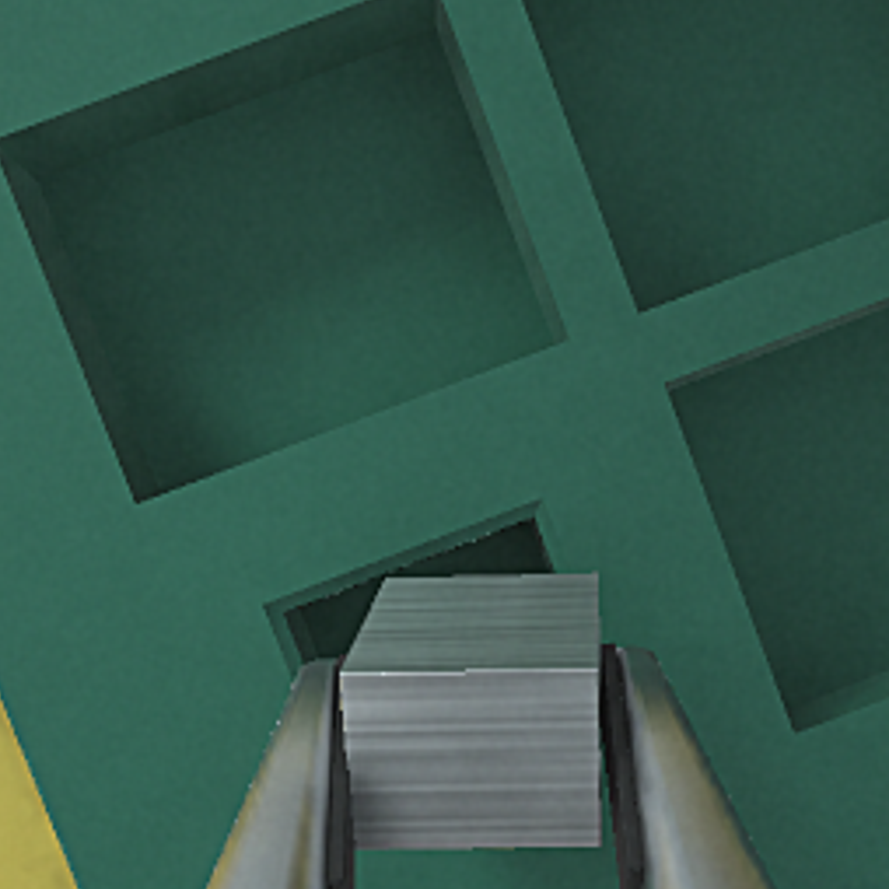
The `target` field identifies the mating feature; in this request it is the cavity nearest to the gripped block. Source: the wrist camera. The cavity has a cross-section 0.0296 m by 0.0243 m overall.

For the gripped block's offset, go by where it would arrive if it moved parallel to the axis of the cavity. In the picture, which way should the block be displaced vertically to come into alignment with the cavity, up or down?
Down

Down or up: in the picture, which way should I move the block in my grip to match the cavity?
down

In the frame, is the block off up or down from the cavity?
up

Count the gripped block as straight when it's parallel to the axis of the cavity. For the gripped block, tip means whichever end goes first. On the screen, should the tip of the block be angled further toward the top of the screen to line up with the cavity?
No

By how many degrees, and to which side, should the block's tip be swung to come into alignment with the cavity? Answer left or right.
5 degrees, left

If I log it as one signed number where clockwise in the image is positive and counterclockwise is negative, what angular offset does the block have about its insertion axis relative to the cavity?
19°

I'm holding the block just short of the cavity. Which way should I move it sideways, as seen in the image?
Left.

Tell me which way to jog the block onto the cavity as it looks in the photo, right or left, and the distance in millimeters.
Left, 5 millimeters

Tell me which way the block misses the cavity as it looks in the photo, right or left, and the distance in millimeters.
Right, 5 millimeters
